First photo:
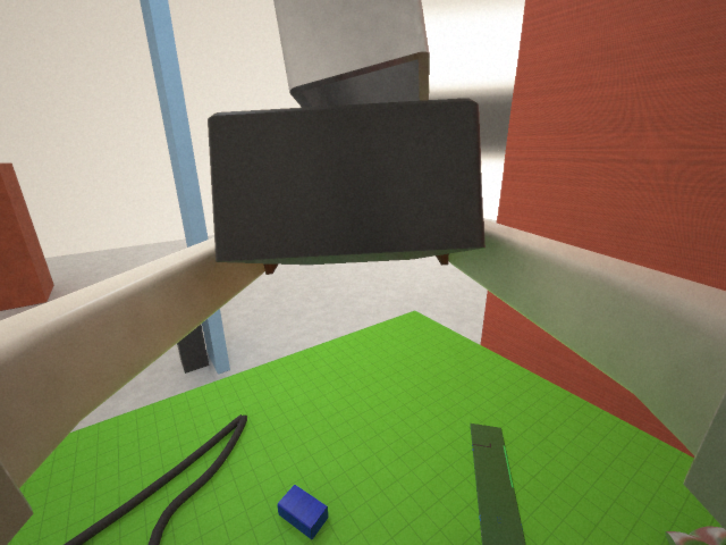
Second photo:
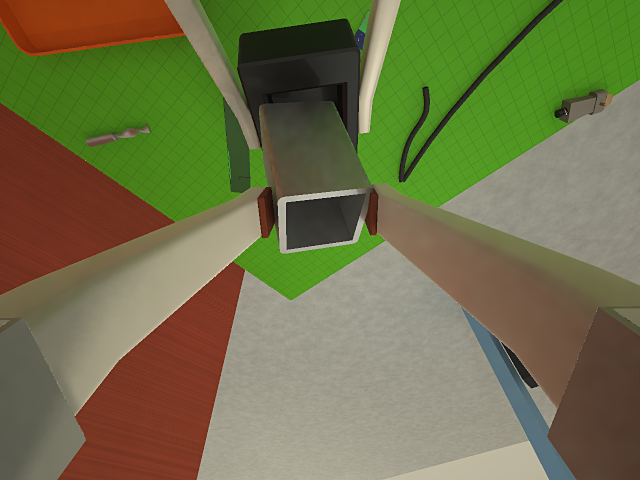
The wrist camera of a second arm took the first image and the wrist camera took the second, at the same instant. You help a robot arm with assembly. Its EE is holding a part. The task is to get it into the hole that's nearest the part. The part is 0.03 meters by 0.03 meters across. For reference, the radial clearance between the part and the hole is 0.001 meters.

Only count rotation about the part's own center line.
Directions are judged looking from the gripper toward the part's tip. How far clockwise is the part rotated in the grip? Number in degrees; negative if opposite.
+7

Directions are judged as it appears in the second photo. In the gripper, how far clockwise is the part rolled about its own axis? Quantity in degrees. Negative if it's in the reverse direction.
+7
